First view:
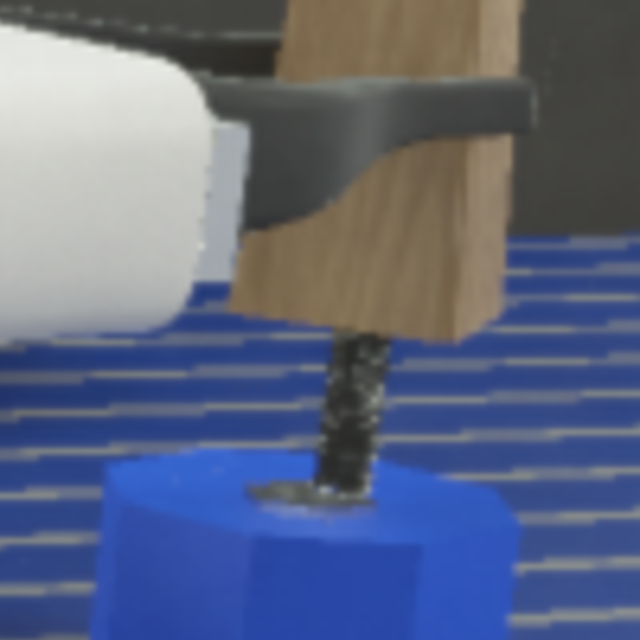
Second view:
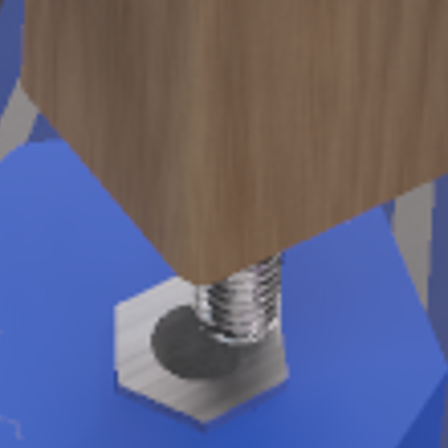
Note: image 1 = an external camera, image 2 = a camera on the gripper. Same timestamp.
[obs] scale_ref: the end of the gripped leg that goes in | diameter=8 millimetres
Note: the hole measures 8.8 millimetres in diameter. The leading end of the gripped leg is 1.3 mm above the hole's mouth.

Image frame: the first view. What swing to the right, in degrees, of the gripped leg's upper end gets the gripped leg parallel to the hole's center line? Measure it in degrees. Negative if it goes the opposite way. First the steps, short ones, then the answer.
Tip at [341, 488]
50 mm back along its center line: [393, 99]
If it were straight, that would be at [385, 99]
The difference has a component of 7.8 px to the right
At about 8.27 px/mm, that's 7.8 / 8.27 = 0.9 mm
Its upper end leans asin(0.9 / 50) = 1° that way, so its tip points to the left
Answer: -1
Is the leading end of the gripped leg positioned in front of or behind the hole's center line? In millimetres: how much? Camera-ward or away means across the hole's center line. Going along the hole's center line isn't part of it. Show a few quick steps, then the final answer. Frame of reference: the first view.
The first view: tip at [341, 488], hole at [309, 494]
The second view: tip at [236, 312], hole at [199, 341]
Let g be the gap along the axis, d the offset away from the first view's camera, and s the offset to the right in the first view
s ≈ 3.9 mm
In the first view it looks 1.1 mm out along the axis: 0.98 g + 0.21 d = 1.1
In the second view it looks 3.3 mm across the axis (right is positive): -0.73 d + 0.69 s = 3.3
Solving: g = 1.3 mm, d = -0.8 mm
Answer: in front, 0.8 mm
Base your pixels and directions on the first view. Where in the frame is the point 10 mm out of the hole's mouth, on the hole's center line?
[318, 418]
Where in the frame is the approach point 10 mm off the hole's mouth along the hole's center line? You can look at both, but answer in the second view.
[200, 260]
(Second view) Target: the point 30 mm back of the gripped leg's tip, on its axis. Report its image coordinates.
[245, 46]
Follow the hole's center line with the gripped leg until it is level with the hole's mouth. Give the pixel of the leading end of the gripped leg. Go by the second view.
[236, 322]
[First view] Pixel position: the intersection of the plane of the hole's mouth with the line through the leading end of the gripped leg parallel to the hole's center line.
[340, 498]
